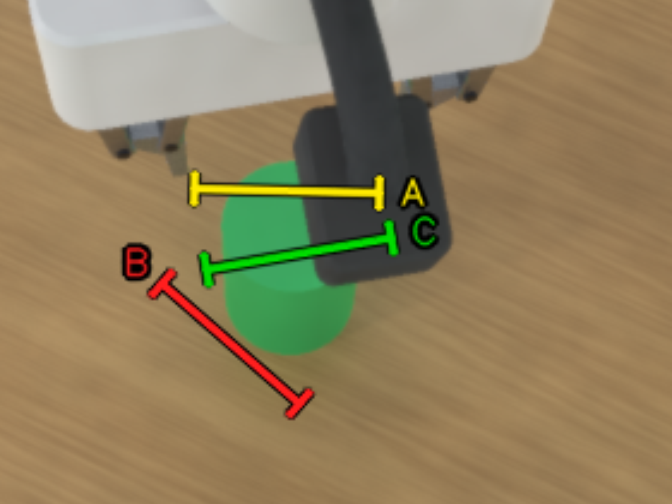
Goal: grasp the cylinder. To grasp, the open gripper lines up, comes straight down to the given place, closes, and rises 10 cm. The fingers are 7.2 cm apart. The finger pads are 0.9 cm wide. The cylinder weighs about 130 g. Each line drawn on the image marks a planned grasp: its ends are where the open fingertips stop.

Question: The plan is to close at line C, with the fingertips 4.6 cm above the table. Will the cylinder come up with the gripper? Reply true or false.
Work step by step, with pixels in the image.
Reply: Open fingertips: (206, 269) and (391, 237)
Way in: clear.
The fingers overlap it by 2.2 cm from their tips.
Width at the pads: 5.2 cm
Once gripped, the pads press on it head-on.
Weight: about 130 g
Center of mass: (290, 261), 0.3 cm horizontally from the middle of where it's gripped
The pads can hold that.
Answer: true
